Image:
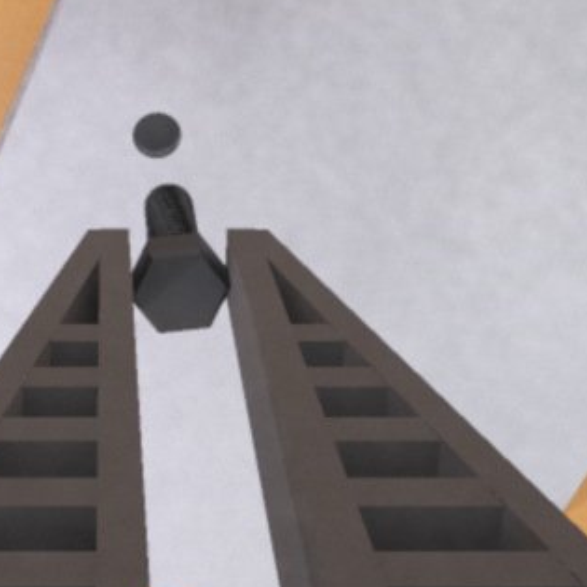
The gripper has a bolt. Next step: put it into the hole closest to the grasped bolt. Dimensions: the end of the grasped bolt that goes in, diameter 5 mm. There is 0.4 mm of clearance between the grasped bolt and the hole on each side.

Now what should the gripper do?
It's lined up and straight, so guide it straight in.
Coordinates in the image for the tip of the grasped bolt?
(168, 205)
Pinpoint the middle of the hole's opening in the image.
(157, 135)
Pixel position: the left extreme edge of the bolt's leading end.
(144, 208)
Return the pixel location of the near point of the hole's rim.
(153, 112)
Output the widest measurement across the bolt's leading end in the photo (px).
48
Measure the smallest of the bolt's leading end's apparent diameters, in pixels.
44
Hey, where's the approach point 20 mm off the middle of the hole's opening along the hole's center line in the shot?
(164, 197)
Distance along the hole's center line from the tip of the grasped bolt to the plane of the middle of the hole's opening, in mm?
22.8 mm
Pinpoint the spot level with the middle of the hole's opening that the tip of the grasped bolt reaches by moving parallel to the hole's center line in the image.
(158, 133)
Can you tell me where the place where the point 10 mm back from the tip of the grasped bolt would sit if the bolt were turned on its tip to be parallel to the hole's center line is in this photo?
(173, 245)
